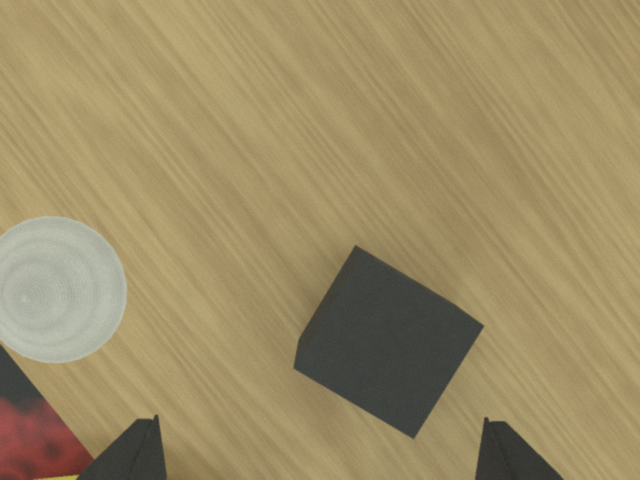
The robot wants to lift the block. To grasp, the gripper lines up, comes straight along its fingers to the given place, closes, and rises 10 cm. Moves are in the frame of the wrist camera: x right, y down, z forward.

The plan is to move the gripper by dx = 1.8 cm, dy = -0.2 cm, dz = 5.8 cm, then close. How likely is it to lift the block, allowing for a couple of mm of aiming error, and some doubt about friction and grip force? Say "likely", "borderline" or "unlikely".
borderline

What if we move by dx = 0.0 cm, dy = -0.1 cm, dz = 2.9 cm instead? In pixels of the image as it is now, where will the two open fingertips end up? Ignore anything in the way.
(193, 400) and (447, 402)

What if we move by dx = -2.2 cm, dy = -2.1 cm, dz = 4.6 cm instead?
(134, 319) and (363, 321)
